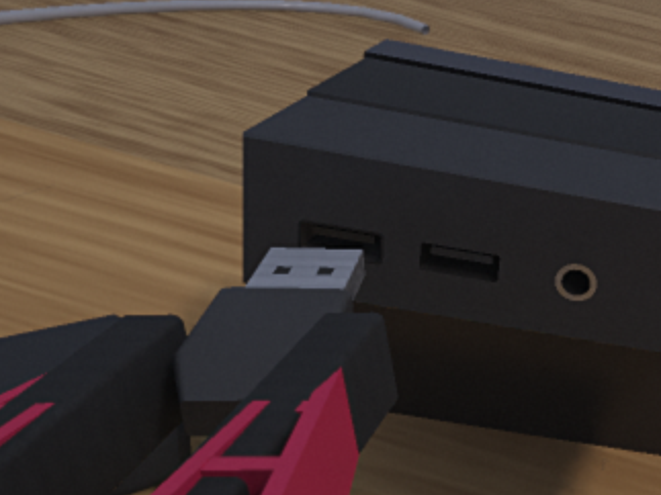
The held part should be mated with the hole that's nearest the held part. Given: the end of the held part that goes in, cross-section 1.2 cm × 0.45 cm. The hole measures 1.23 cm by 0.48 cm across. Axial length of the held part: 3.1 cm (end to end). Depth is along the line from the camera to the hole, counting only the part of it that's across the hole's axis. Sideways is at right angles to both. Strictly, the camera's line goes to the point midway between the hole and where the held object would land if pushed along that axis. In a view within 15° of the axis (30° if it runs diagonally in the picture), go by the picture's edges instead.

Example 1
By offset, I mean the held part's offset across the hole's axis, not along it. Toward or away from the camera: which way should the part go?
Away from the camera

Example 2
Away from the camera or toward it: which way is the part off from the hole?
toward

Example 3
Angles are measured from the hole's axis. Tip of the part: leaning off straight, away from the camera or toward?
Away

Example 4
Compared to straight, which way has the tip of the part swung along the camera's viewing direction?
Away from the camera

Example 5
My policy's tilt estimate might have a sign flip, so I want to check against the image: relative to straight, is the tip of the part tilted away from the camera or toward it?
The tip is tilted away from the camera.

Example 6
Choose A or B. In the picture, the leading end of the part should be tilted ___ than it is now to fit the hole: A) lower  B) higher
A

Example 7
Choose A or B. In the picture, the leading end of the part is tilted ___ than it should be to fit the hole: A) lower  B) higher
B

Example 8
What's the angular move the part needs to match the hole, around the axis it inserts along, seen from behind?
4 degrees clockwise

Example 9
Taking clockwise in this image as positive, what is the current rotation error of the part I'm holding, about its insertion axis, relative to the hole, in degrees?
-4°

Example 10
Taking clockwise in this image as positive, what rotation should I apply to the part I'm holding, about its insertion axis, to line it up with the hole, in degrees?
+4°

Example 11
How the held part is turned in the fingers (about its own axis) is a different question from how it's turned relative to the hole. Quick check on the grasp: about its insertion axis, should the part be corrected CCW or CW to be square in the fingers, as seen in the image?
CCW

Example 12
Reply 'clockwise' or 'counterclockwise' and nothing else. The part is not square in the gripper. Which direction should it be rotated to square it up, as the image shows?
counterclockwise

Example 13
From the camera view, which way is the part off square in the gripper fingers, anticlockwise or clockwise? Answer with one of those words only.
clockwise
